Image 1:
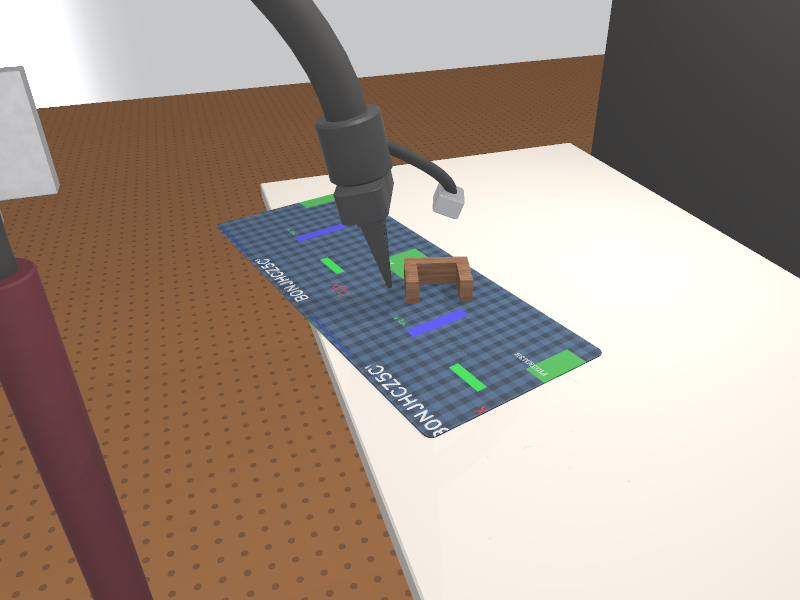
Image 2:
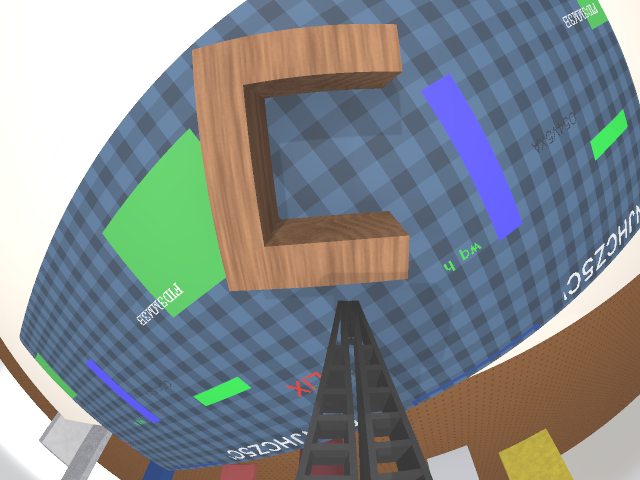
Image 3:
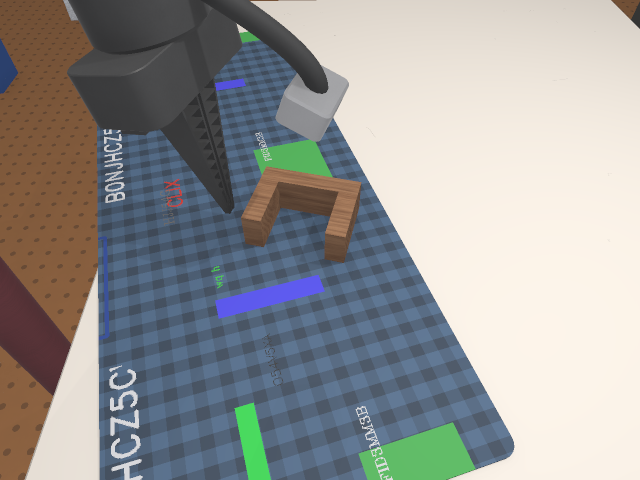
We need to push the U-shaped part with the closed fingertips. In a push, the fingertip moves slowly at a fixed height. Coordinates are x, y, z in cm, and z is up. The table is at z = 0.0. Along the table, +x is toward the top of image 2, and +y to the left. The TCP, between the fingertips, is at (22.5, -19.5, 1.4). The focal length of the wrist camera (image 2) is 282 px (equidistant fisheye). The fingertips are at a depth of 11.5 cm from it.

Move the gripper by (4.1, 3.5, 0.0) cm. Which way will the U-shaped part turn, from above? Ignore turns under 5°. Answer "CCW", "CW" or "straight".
CW

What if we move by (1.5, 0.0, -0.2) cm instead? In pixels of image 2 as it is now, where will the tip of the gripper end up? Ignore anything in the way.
(349, 271)

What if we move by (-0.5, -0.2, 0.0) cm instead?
(352, 313)

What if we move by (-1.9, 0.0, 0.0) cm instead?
(345, 338)

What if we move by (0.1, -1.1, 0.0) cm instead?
(373, 302)
